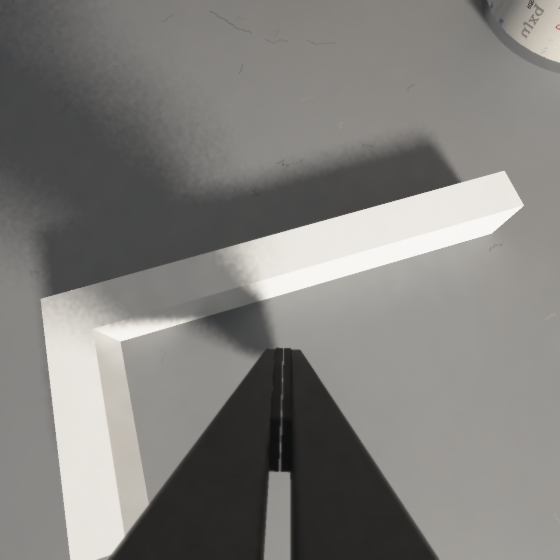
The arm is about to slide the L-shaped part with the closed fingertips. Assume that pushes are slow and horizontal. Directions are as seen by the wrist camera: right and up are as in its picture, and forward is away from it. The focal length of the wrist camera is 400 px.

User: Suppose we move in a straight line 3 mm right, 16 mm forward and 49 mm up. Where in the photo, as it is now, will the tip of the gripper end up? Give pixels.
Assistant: [290, 225]

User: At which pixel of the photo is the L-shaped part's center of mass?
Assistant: [243, 305]

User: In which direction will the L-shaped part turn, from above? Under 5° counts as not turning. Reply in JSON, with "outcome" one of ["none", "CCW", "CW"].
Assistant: {"outcome": "CCW"}

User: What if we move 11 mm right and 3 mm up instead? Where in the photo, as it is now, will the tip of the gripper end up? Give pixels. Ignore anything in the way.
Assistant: [317, 357]

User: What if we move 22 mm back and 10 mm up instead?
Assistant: [283, 350]

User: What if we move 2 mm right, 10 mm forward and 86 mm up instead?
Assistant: [286, 115]

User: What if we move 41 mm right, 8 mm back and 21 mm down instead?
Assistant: [416, 443]
